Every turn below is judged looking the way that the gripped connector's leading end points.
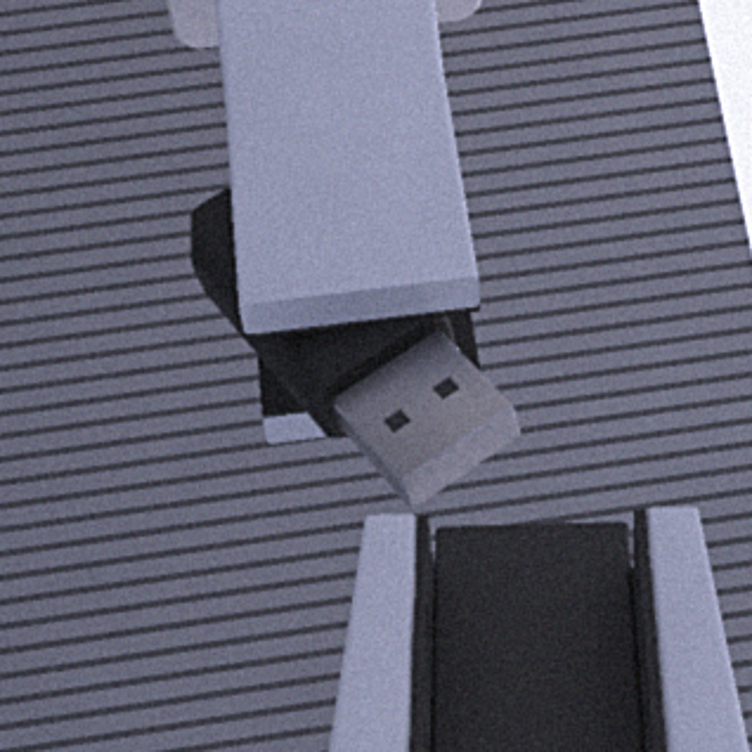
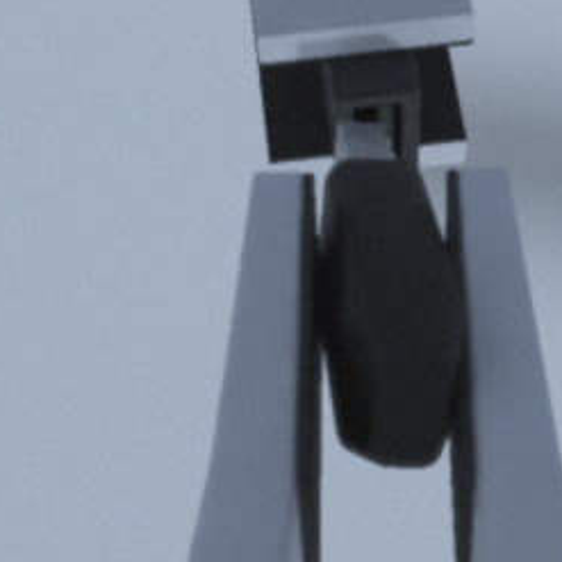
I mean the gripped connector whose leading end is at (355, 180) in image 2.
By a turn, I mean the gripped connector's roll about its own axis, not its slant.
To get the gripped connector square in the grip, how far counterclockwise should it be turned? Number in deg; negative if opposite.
7
